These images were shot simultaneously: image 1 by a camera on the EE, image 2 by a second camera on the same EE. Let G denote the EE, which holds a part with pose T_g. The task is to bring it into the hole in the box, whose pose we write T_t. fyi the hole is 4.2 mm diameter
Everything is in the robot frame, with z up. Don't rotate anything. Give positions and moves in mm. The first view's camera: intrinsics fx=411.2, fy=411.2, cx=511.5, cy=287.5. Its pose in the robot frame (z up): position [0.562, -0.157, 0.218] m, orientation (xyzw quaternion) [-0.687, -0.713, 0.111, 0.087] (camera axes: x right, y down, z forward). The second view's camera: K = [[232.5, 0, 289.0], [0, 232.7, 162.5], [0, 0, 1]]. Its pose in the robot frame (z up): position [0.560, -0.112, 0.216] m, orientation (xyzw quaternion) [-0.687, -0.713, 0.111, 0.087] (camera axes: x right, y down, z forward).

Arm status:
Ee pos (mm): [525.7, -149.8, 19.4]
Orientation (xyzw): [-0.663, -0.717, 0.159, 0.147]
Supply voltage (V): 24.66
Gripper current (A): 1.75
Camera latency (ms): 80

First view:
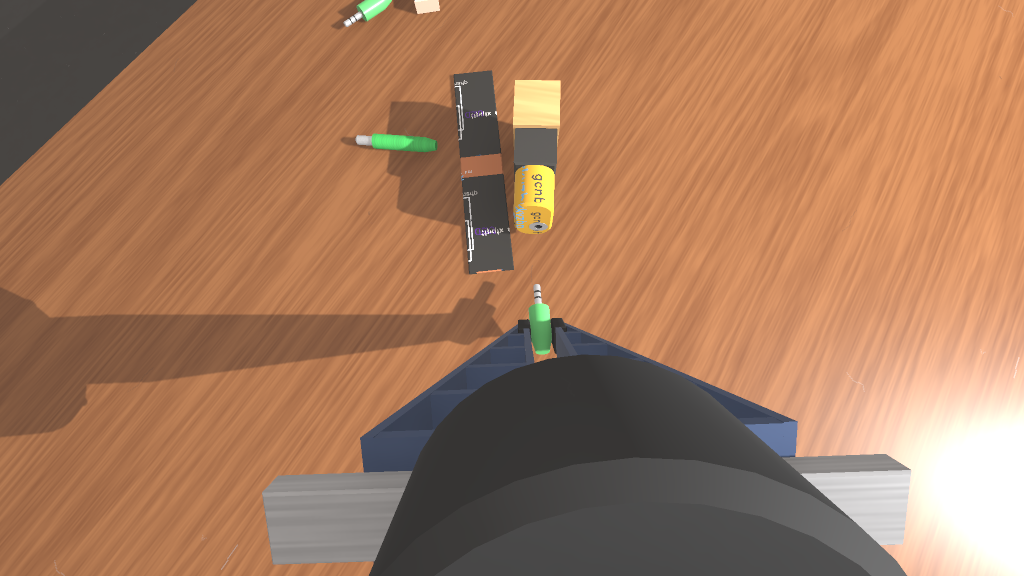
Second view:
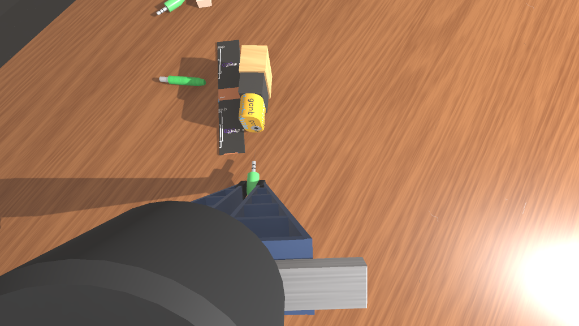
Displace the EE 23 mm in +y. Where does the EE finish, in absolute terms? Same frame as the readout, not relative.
[525.7, -126.8, 19.4]
